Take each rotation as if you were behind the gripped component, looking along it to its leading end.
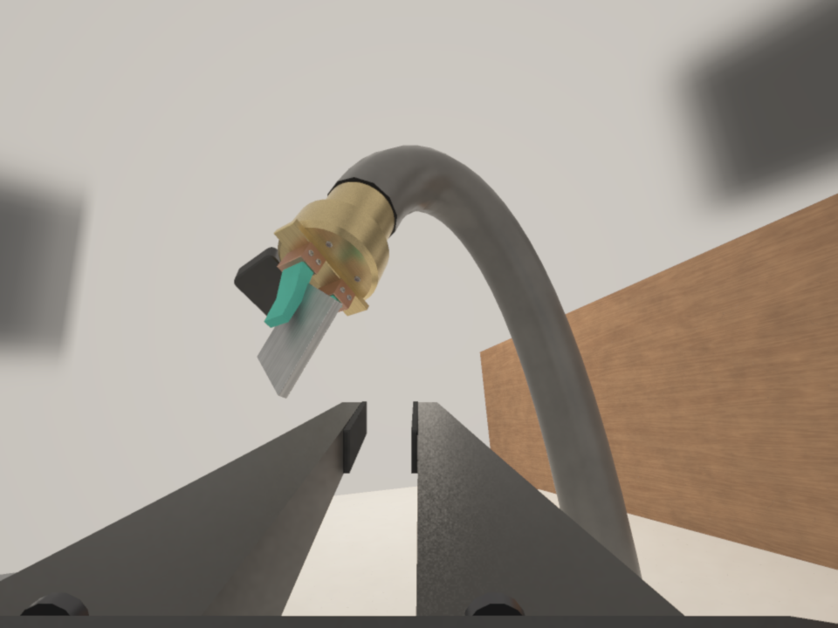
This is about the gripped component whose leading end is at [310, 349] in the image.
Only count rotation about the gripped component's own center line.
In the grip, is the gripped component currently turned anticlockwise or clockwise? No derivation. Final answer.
Clockwise
